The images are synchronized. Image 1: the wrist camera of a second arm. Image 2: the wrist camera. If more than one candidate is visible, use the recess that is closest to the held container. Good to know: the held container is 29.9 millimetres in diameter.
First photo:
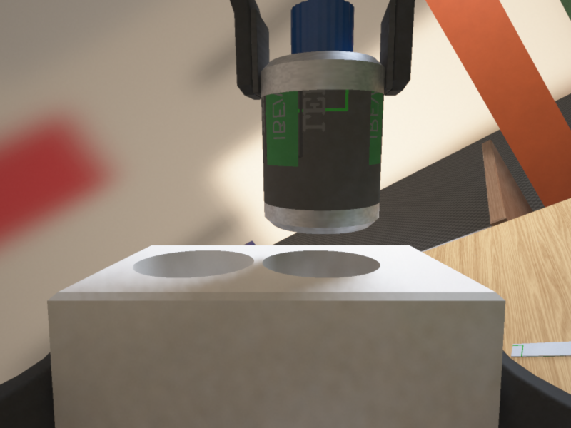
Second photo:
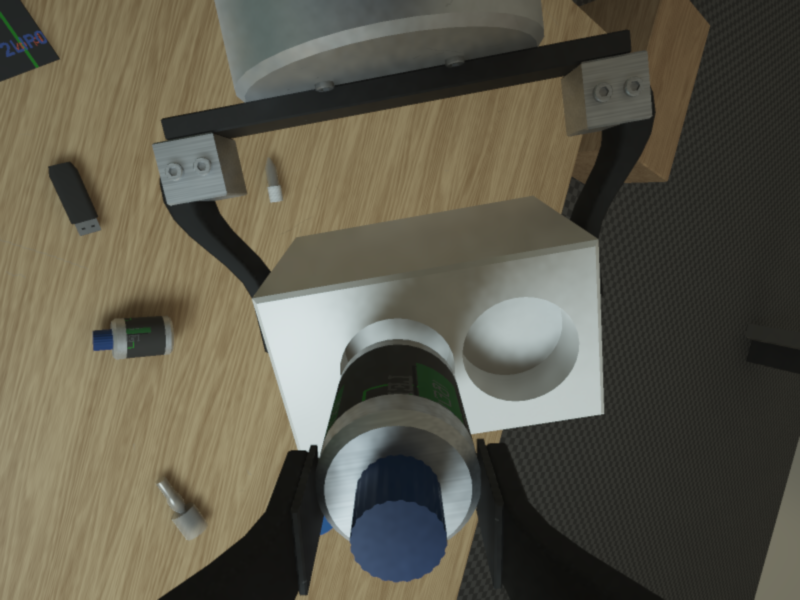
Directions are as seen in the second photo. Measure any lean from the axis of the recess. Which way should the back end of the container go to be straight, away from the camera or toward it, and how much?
Away from the camera, 6.2 degrees.
